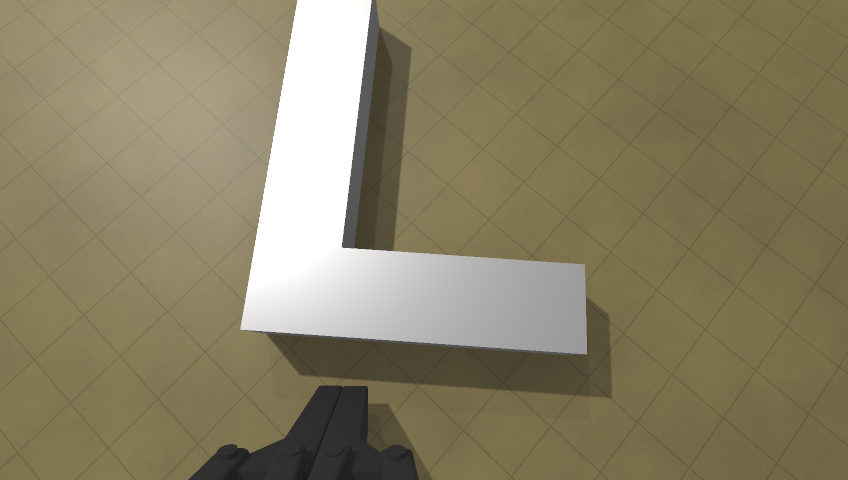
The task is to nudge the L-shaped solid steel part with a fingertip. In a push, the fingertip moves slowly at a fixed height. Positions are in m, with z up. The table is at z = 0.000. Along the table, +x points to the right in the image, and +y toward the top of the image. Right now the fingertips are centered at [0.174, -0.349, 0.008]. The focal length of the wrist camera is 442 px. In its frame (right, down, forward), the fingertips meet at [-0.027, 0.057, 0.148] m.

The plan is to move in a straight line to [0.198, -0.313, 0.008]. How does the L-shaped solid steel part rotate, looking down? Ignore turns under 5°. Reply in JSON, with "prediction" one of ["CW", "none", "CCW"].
{"prediction": "CCW"}
